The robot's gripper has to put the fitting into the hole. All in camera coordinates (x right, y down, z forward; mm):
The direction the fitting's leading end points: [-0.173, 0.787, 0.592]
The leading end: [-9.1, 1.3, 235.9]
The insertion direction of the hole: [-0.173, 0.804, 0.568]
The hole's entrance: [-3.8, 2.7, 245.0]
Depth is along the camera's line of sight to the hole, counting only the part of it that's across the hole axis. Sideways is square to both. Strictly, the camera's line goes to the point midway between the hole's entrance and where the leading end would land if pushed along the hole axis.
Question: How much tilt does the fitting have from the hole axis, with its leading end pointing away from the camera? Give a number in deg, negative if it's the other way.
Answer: 2
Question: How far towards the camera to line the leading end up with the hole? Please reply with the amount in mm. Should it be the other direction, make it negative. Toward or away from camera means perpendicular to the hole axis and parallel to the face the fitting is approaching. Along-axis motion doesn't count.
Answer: -7.2
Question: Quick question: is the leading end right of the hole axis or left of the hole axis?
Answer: left
